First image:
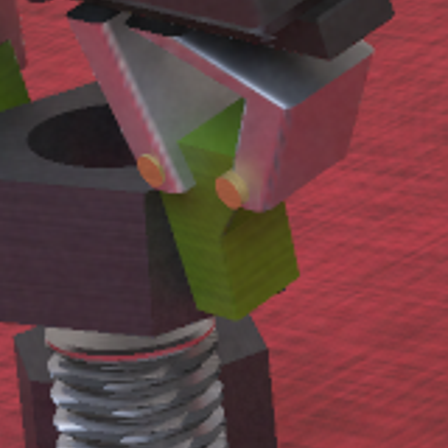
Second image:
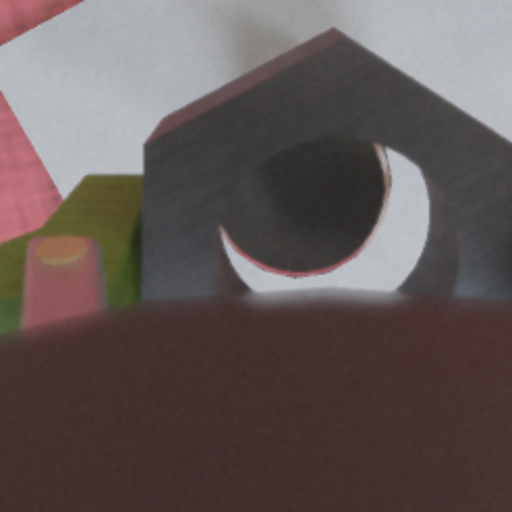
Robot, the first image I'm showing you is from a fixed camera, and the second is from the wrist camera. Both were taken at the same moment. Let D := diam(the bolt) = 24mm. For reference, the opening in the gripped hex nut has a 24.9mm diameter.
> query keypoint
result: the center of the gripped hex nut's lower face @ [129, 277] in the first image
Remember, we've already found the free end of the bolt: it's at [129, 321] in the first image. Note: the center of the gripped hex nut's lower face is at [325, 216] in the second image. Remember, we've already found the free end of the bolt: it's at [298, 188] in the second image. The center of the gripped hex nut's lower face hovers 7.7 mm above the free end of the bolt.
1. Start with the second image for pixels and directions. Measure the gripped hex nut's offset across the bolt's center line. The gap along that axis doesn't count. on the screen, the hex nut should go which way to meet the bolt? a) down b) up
b

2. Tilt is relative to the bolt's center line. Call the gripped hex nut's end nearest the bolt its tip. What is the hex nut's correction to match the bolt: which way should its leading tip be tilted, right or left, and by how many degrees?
Right, 3.3 degrees

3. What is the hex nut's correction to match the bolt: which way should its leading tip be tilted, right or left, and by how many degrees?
Right, 3.3 degrees
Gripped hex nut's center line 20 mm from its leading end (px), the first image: [119, 137]
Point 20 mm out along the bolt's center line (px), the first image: [114, 181]
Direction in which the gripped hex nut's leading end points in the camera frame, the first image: [0.09, 0.95, 0.30]
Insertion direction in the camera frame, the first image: [0.12, 0.96, 0.26]
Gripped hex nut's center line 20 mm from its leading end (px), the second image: [335, 260]
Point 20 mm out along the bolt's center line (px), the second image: [293, 224]
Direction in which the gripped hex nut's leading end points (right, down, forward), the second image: [-0.06, -0.19, 0.98]
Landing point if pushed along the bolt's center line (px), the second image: [325, 203]
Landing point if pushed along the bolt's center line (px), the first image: [135, 330]

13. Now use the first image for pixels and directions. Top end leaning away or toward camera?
toward

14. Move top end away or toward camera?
away

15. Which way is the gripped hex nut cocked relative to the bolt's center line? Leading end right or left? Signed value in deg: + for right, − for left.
-1.9
